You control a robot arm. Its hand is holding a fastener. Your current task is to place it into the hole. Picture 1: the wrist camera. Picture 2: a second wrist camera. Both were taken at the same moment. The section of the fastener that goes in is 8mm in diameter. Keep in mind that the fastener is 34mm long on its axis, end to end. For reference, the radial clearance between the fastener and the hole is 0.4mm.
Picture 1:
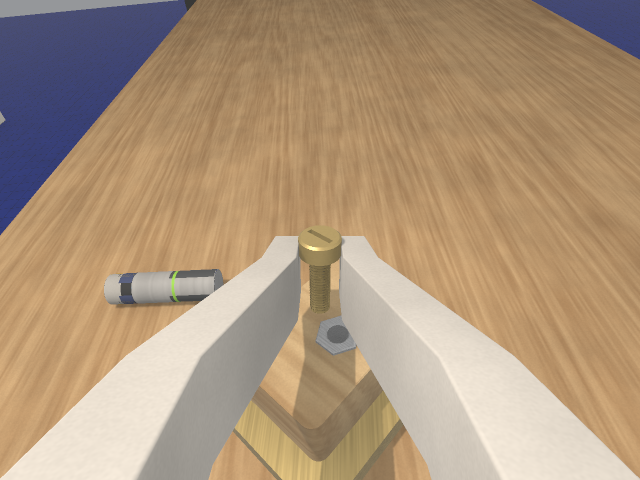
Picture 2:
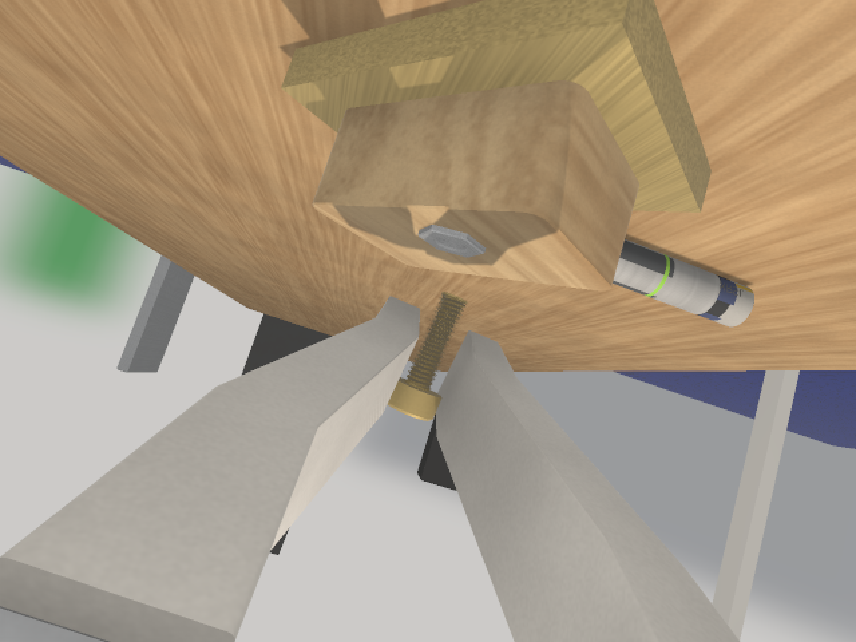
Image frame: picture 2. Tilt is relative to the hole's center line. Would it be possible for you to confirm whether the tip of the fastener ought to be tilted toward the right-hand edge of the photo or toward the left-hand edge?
It ought to be tilted toward the left-hand edge.
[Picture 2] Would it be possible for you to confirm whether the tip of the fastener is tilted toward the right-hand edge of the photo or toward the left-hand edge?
It is tilted toward the right-hand edge.
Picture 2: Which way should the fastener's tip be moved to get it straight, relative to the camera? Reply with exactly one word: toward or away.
away
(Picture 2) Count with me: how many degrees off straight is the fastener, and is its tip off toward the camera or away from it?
6 degrees, toward the camera.
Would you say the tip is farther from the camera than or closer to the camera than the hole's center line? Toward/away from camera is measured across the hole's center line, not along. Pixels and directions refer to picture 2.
farther
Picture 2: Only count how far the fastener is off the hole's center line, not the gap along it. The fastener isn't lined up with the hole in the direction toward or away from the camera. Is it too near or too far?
Too far
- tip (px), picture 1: (320, 307)
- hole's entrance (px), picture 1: (337, 333)
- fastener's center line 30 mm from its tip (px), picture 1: (320, 245)
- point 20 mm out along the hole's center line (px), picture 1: (334, 301)
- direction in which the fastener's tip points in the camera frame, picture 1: [0.00, 0.82, 0.57]
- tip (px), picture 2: (455, 296)
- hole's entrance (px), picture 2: (450, 245)
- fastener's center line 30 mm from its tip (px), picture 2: (412, 397)
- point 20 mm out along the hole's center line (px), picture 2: (427, 315)
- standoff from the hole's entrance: 12 mm
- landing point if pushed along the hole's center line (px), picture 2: (468, 256)
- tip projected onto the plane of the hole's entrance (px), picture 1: (322, 325)
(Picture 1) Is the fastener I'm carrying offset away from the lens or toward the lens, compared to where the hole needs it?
It's offset away from the lens.
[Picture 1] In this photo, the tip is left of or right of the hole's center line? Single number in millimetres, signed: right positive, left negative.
-6
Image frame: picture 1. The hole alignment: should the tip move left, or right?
right
